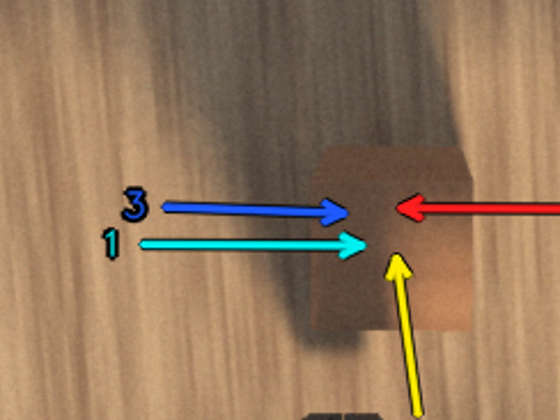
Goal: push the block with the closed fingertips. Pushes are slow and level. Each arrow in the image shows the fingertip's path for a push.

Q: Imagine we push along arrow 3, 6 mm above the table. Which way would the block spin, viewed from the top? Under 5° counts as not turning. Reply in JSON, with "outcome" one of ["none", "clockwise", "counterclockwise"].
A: {"outcome": "none"}
